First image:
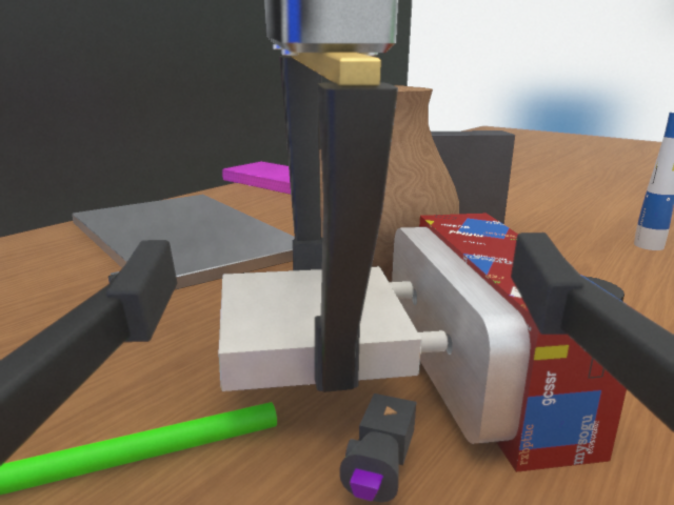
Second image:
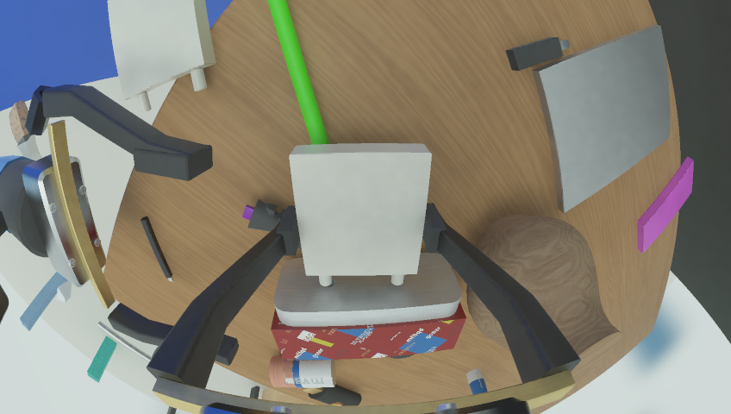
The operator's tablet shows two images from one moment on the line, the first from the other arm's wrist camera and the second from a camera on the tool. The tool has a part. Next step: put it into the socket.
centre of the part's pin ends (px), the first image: (426, 313)
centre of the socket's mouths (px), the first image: (430, 318)
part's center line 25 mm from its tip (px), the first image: (364, 316)
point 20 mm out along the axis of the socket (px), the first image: (381, 321)
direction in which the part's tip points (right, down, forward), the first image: [0.99, -0.04, 0.16]
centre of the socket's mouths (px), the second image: (364, 281)
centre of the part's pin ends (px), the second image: (361, 282)
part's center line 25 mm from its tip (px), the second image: (361, 248)
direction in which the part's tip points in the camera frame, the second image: [0.01, 0.87, 0.50]
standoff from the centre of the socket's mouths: 2.3 mm
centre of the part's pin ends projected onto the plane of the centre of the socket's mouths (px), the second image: (361, 285)
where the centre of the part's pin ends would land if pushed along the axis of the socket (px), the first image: (432, 312)
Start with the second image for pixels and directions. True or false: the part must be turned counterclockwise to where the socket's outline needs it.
True
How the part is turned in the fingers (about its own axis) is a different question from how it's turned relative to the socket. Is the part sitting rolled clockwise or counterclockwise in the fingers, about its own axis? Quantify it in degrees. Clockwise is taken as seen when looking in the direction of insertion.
0°
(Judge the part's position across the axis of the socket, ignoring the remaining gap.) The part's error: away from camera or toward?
Toward the camera.
